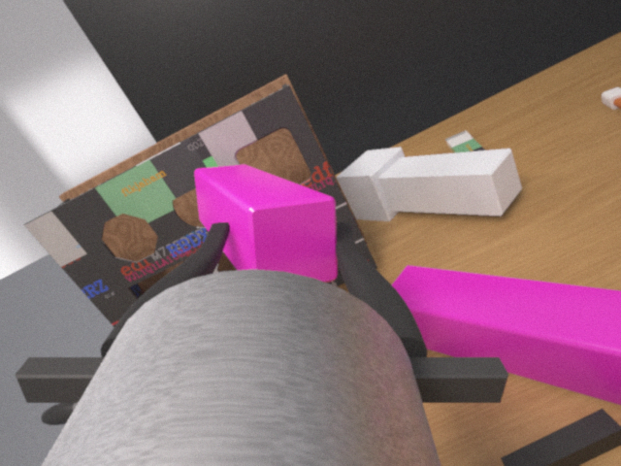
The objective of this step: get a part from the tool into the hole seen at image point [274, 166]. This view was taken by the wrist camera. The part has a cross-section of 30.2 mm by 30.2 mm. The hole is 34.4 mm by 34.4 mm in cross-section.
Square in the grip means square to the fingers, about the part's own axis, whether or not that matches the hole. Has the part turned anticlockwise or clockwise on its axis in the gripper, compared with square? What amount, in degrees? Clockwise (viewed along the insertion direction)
3 deg anticlockwise
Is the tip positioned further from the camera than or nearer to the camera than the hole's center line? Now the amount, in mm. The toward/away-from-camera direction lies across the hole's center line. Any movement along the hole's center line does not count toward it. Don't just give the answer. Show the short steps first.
Tip at [223, 193], hole at [274, 166]
Gap along the axis ≈ 11.1 mm
Pushed straight in, it lands at [225, 186]
Its miss has a component of 27.8 px further from the camera
Scale that way ≈ 1.64 px/mm
Offset = 27.8 / 1.64 = 17.0 mm
=> 17.0 mm further
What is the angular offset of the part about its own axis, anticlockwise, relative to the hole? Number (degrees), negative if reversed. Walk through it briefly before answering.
Across its tip, its midline runs from [221, 168] to [226, 217]
Matched to the hole, that would run from [210, 171] to [236, 213]
So it's rolled about 26° clockwise
=> -26
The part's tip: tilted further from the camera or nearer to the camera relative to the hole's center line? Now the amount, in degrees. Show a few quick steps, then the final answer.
Tip at [223, 193]
50 mm back along its center line: [246, 210]
If it were straight, that would be at [212, 230]
The difference has a component of 22.2 px nearer to the camera
At about 2.0 px/mm, that's 22.2 / 2.0 = 11.1 mm
Its rear end leans asin(11.1 / 50) = 13° that way, so its tip points further from the camera
=> 13 deg further
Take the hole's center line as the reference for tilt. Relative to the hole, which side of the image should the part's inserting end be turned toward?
Right
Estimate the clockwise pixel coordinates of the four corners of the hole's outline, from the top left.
[233, 153], [287, 126], [313, 178], [262, 203]
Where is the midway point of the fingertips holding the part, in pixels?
[281, 225]
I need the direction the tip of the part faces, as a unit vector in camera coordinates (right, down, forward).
[-0.39, -0.23, 0.89]
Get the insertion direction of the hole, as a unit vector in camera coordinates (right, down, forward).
[-0.08, -0.41, 0.91]
